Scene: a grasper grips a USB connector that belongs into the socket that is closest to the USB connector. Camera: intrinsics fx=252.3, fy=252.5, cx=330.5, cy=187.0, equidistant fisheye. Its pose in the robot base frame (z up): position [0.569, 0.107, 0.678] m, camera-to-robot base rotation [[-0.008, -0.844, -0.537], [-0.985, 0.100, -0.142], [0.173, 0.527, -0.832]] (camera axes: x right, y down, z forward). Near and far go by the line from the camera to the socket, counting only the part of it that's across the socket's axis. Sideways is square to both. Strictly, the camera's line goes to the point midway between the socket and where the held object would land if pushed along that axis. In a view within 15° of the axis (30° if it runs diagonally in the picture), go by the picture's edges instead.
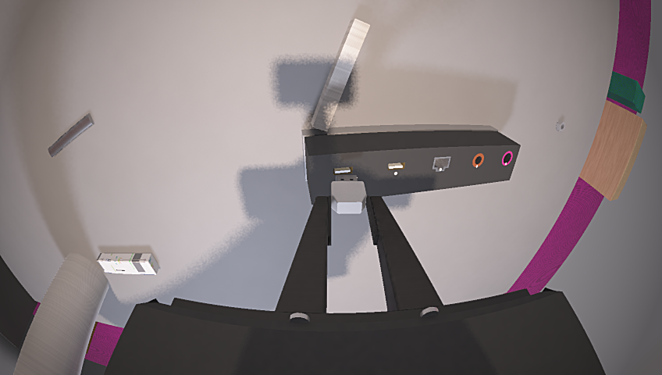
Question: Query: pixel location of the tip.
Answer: (346, 178)
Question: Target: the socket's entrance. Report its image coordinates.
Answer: (343, 170)
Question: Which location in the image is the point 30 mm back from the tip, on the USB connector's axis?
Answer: (349, 207)
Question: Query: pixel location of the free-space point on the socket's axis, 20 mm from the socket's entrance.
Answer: (350, 188)
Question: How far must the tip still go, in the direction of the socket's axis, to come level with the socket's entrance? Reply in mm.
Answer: 8.9 mm
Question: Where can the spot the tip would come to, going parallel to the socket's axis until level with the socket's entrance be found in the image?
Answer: (343, 170)
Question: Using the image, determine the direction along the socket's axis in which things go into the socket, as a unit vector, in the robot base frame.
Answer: [0.00, 0.00, -1.00]
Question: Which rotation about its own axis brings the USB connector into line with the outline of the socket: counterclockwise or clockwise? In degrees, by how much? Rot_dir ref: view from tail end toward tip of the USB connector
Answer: counterclockwise, 1°
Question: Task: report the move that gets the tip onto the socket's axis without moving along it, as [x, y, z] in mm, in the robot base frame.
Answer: [0.0, 0.0, 0.0]
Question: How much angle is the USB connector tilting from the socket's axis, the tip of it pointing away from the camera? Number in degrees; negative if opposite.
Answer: 5
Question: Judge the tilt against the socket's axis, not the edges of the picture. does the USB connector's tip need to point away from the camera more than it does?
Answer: no
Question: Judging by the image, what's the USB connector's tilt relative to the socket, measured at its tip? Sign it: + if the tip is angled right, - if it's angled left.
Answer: 9°
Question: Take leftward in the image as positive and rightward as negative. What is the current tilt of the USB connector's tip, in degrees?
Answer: -9°
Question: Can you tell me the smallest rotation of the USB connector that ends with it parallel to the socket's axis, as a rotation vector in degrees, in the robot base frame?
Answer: [10, -1, 0]
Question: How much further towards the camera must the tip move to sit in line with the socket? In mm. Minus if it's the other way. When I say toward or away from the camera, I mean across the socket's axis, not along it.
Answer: 0.0
